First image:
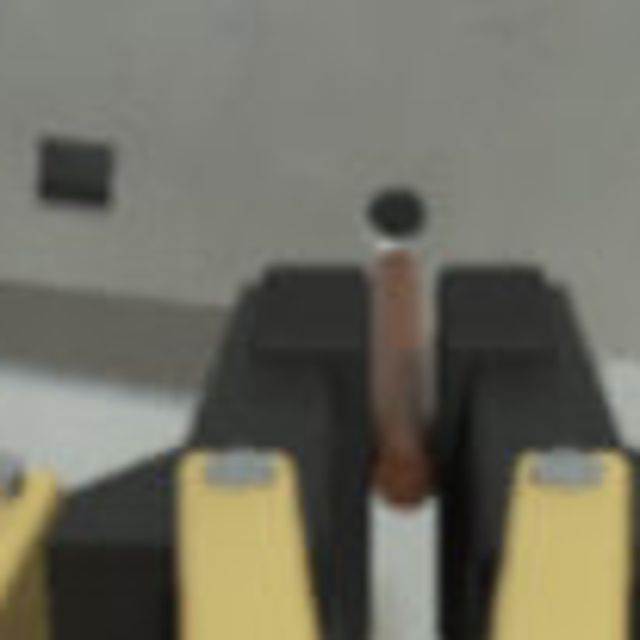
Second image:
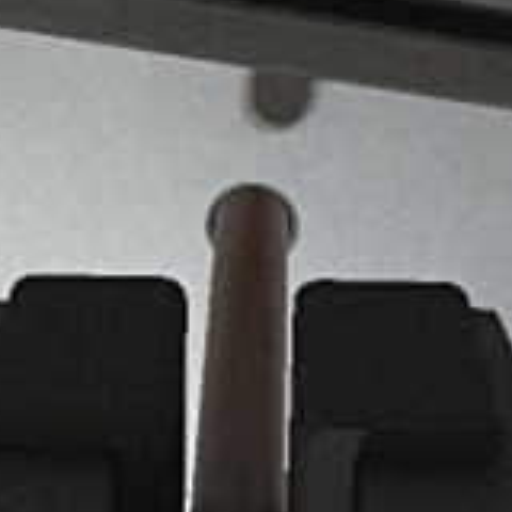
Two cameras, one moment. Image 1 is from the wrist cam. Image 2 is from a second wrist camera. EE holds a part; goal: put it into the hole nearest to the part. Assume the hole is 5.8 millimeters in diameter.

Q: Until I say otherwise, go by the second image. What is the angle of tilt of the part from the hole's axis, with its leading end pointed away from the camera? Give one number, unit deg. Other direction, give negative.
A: -4
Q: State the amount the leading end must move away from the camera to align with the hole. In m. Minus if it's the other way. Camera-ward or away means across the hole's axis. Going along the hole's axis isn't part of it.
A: +0.0030
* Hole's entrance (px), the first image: (396, 218)
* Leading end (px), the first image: (396, 273)
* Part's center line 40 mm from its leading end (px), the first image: (403, 436)
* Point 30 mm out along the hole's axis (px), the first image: (395, 344)
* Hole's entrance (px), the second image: (252, 226)
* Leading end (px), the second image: (251, 219)
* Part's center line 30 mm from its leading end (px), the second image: (241, 446)
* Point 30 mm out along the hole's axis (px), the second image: (251, 407)
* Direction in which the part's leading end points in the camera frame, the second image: [0.00, -0.41, 0.91]
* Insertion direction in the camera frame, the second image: [-0.02, -0.35, 0.94]
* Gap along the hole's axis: 0.0068 m
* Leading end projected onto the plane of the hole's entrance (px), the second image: (252, 186)
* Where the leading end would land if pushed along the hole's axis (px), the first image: (396, 247)
